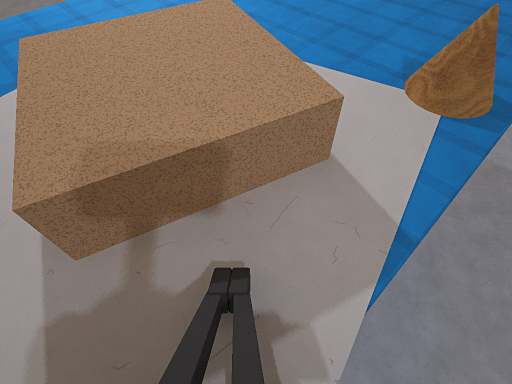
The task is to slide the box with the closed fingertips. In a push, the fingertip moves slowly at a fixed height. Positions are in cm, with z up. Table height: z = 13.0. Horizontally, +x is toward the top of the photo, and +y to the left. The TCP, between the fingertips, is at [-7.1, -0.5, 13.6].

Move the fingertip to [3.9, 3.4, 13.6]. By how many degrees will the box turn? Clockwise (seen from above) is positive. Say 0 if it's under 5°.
0
